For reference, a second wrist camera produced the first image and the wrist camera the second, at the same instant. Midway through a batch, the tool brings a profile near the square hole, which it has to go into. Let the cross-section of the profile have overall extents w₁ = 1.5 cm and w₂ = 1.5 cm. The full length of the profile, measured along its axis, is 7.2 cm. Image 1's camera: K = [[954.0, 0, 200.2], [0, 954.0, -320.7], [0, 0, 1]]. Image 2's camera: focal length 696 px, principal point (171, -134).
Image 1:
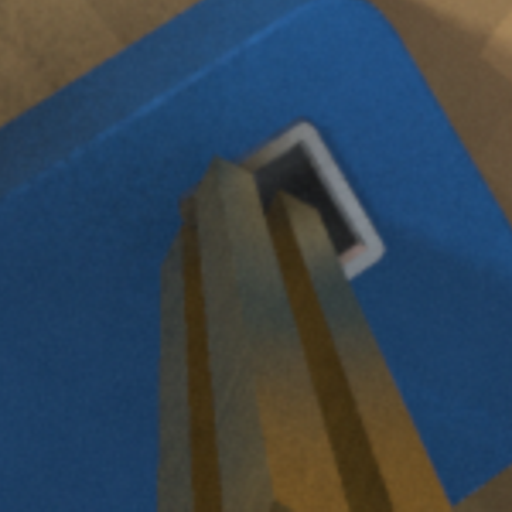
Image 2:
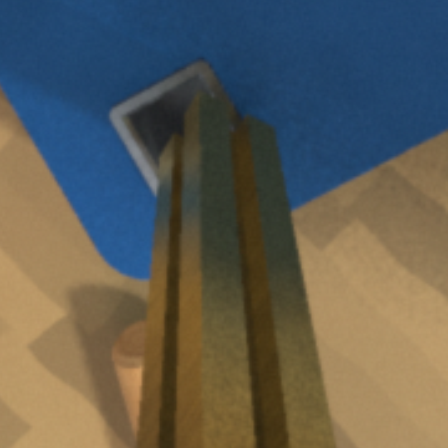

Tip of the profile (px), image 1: (239, 237)
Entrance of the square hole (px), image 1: (282, 230)
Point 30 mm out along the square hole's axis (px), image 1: (334, 384)
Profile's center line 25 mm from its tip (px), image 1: (257, 325)
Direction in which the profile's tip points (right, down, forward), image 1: [-0.03, 0.21, 0.98]
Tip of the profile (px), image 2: (216, 142)
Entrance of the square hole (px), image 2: (184, 135)
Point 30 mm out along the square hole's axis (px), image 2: (168, 230)
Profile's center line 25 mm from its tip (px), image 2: (221, 246)
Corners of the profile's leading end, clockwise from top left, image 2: (199, 90), (274, 127), (233, 193), (159, 157)
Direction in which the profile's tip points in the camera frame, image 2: [0.03, -0.21, 0.98]
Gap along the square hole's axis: 1.9 mm
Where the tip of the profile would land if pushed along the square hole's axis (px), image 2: (216, 137)
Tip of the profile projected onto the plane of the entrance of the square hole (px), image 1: (237, 230)

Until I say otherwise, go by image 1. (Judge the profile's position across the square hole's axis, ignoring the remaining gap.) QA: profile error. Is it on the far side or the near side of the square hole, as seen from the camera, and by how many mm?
Near side, 1.9 mm

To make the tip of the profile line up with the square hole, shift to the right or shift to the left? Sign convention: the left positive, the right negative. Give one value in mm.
-5.6

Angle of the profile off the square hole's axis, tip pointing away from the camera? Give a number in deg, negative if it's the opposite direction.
9

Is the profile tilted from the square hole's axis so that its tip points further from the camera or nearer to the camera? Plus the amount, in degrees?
9° further

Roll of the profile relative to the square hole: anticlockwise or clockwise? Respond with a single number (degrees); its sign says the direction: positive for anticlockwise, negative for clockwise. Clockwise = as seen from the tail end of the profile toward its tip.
31

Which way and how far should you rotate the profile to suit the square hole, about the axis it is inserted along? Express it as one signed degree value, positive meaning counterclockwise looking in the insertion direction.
-31°
